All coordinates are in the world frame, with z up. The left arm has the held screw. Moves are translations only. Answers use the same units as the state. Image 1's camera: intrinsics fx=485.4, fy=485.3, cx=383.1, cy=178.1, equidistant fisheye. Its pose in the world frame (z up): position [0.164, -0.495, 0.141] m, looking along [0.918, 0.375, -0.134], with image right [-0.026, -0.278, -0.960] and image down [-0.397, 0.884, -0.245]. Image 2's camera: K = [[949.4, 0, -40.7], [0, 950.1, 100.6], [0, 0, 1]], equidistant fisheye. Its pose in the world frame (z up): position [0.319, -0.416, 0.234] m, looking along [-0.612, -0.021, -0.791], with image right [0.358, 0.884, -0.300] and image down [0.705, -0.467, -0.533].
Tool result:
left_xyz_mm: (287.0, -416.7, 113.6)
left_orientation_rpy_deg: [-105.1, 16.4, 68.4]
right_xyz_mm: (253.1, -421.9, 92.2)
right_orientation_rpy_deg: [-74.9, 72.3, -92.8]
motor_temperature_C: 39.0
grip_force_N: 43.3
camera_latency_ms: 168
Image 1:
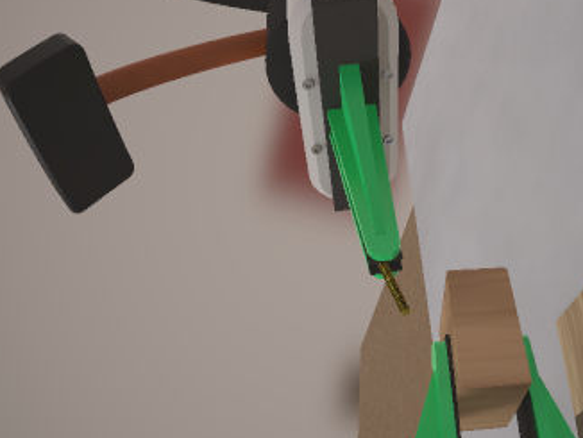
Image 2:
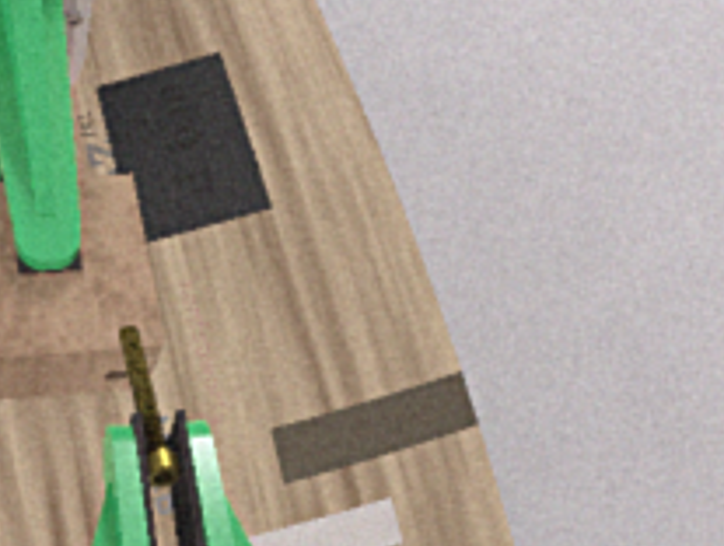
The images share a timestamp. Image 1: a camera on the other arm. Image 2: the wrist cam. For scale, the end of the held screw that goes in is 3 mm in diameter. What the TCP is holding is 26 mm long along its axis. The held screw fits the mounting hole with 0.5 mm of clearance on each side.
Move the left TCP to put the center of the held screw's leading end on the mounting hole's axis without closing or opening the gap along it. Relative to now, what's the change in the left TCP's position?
(-0.1, -4.7, -16.4)
